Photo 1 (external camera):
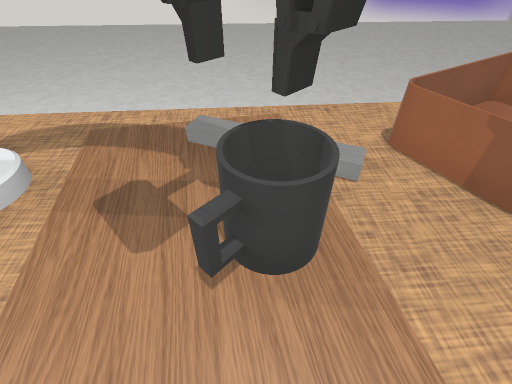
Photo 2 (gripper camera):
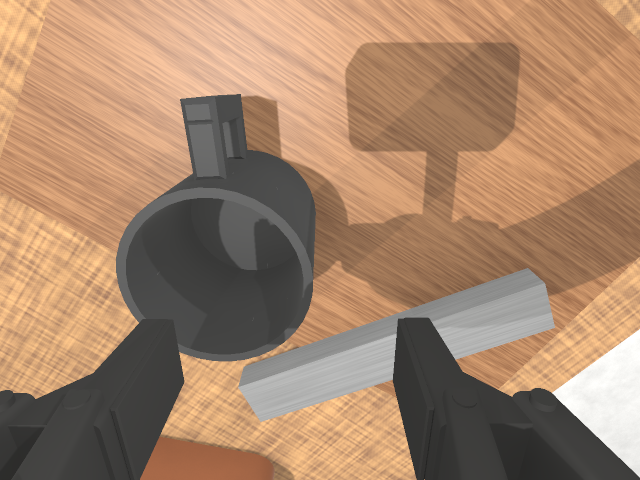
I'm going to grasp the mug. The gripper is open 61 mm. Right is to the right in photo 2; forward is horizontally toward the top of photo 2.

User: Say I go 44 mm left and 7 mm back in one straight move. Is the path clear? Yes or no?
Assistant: Yes
